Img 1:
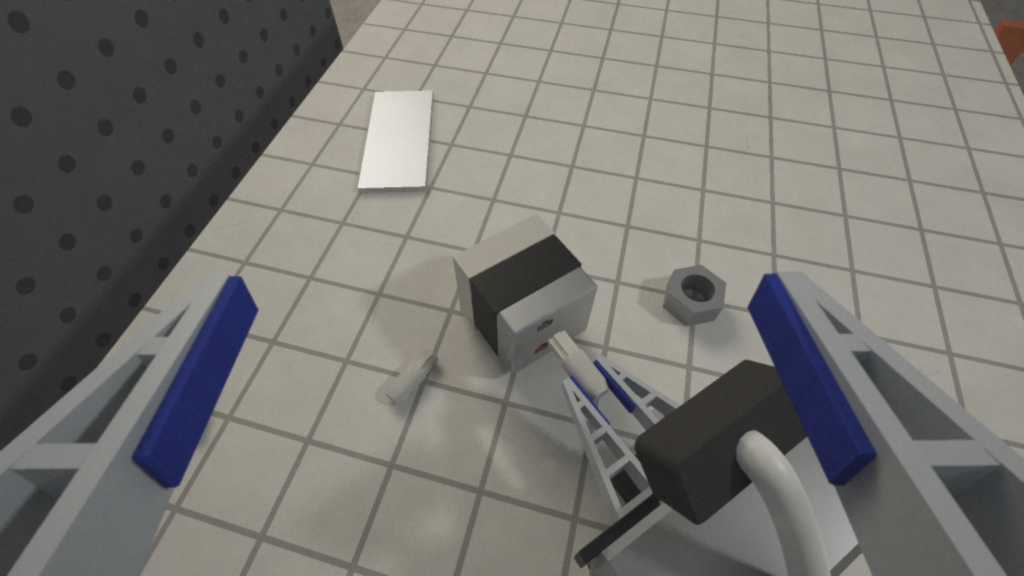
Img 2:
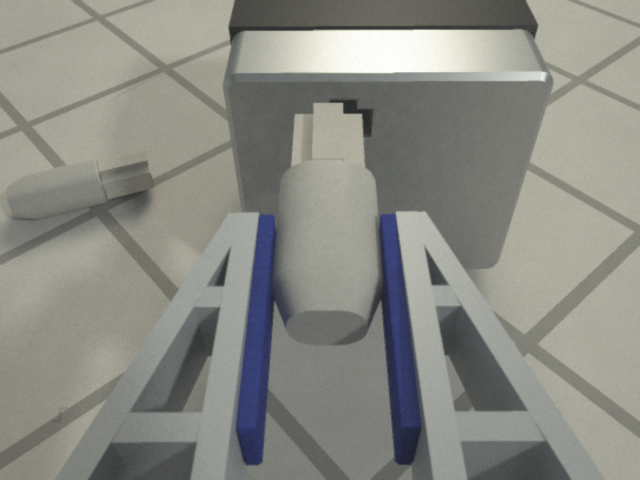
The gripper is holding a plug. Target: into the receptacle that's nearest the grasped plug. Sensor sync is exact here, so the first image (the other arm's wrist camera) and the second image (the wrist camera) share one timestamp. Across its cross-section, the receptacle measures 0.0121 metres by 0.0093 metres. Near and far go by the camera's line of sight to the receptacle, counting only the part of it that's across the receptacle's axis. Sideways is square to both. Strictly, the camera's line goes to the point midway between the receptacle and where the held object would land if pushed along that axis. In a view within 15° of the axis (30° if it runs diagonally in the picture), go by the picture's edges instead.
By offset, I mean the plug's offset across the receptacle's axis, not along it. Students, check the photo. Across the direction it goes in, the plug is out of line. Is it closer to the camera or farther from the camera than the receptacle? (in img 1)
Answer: Closer

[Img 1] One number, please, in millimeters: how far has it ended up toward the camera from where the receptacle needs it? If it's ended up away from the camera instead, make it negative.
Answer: +9.7 mm
